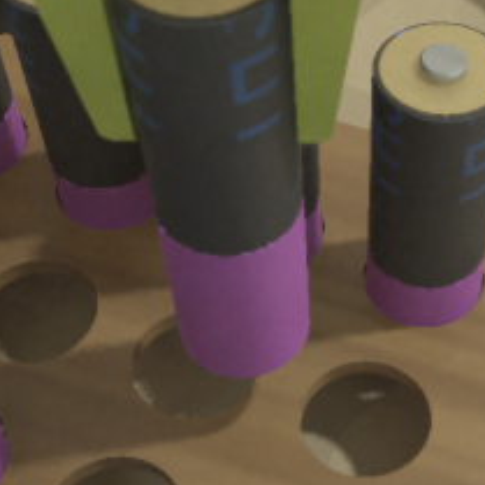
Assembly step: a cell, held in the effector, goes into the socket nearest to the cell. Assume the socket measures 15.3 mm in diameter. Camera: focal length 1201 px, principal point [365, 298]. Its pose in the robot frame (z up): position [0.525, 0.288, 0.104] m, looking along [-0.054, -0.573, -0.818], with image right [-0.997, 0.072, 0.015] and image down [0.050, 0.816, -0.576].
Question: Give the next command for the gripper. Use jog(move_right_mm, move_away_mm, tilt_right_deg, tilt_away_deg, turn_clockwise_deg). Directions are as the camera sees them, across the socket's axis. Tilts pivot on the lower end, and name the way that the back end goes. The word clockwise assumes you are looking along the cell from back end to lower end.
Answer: jog(-6.1, 2.9, 0, 0, 0)
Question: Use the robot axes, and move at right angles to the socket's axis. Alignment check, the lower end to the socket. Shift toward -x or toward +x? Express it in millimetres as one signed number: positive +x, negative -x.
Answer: 6.5
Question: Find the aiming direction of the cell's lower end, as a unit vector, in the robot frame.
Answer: [0.00, 0.00, -1.00]
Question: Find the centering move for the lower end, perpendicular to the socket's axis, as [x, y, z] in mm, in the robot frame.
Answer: [6.5, -2.1, 0.0]
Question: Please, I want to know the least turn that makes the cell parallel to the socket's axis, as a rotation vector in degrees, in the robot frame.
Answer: [0, 0, 0]
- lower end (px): [244, 324]
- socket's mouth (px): [195, 362]
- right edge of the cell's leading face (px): [308, 314]
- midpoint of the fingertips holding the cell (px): [220, 117]
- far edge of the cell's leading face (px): [235, 273]
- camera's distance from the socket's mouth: 14.4 cm
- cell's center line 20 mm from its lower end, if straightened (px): [230, 209]
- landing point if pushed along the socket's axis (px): [250, 374]
